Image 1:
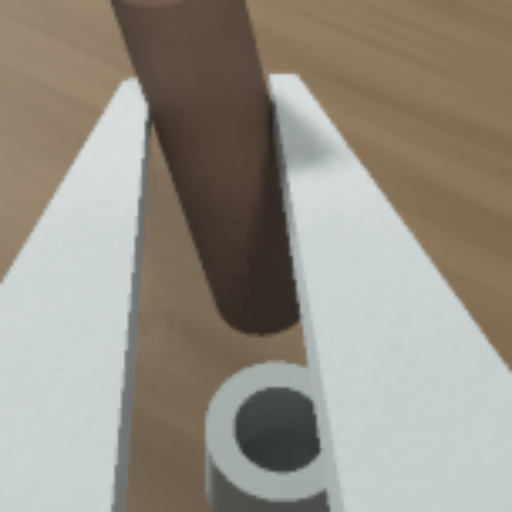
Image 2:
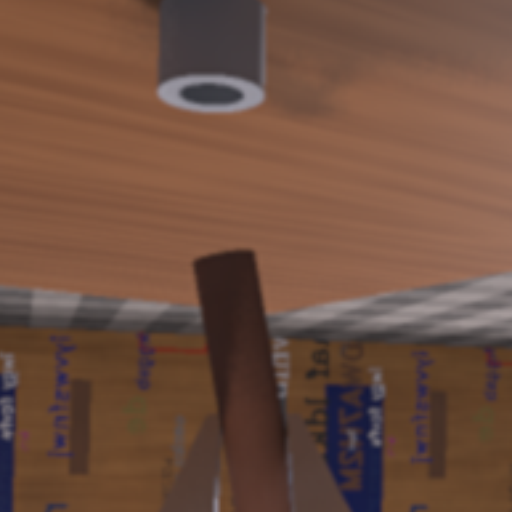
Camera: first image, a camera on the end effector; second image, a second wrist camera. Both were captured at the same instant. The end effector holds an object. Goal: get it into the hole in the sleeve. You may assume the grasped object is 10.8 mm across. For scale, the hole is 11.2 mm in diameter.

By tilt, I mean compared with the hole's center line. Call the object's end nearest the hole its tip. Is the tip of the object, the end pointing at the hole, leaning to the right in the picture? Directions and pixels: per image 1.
Yes
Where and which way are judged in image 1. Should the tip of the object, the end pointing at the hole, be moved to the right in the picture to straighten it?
No
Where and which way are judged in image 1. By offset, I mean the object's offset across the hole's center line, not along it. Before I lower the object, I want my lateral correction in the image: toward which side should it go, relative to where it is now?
The right.
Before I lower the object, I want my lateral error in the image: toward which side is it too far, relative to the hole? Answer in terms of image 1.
The left.
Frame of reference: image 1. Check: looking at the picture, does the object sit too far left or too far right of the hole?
Too far left
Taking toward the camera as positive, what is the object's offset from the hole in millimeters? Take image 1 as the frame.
-1.5 mm
